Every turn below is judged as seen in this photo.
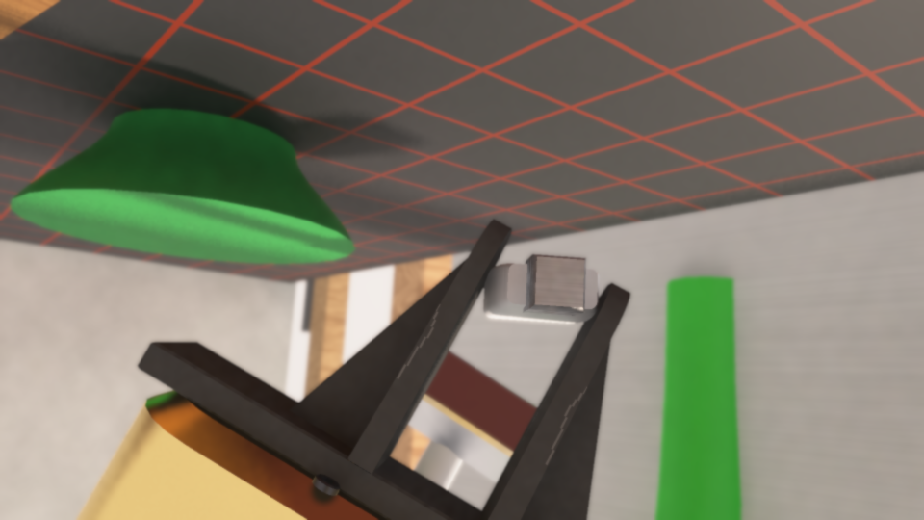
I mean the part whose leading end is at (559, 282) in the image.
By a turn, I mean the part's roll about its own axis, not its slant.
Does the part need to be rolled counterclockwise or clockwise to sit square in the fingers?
Clockwise

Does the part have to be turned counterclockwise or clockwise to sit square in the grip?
Clockwise
